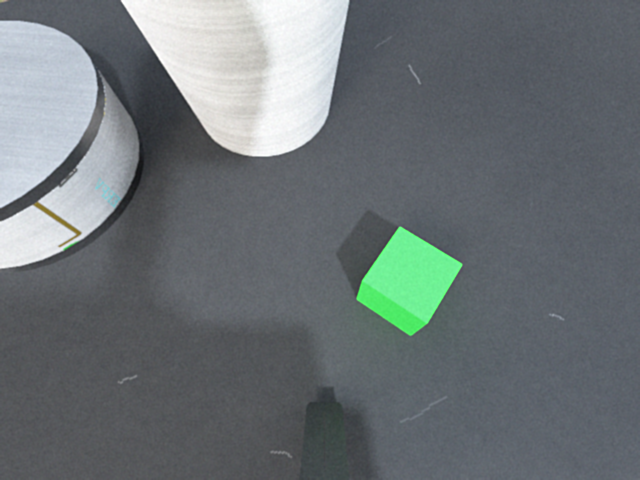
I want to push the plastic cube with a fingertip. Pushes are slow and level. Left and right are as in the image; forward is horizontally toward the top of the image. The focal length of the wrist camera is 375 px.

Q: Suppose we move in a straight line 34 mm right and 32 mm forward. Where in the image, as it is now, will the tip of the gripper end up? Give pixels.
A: (426, 303)

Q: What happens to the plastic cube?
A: It slides, and turns counterclockwise by about 45° (seen from above).

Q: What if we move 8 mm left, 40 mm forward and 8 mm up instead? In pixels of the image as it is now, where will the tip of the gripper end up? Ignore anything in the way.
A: (298, 271)

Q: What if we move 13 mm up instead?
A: (324, 408)

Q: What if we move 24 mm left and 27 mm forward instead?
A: (251, 318)

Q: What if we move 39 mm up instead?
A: (324, 410)
